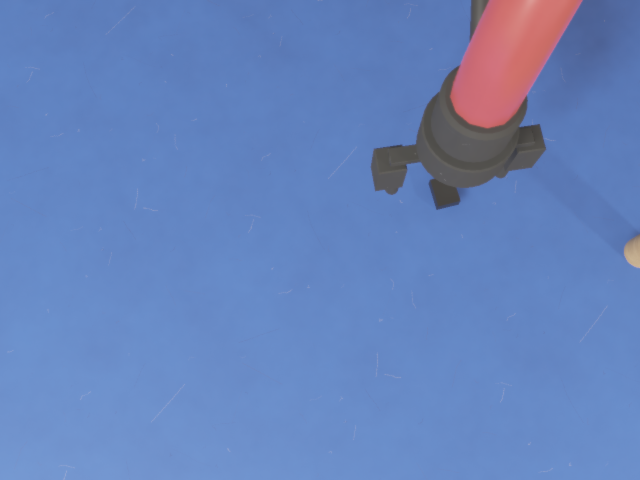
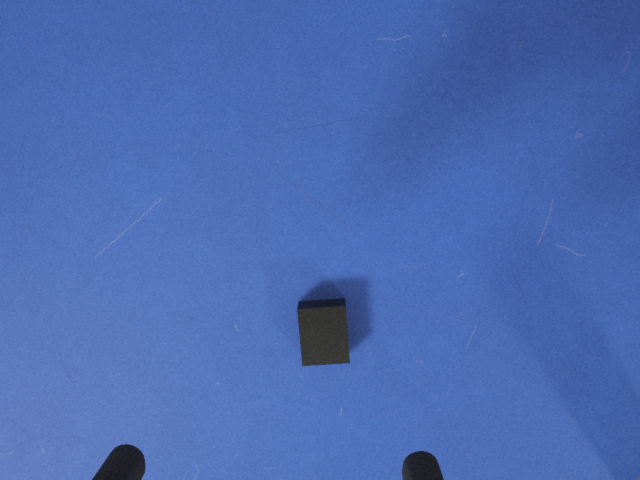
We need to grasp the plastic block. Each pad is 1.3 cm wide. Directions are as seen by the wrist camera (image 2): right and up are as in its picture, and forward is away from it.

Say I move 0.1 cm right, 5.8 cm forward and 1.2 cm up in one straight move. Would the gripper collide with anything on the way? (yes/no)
no

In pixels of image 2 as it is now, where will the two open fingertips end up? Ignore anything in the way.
[197, 372] and [381, 375]

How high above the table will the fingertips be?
2.1 cm

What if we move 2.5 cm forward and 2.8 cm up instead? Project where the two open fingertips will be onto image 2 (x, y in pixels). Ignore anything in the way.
[171, 350] and [390, 354]

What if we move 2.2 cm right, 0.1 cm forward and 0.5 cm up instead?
[222, 440] and [474, 446]

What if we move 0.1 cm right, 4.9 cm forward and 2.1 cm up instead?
[190, 354] and [383, 358]
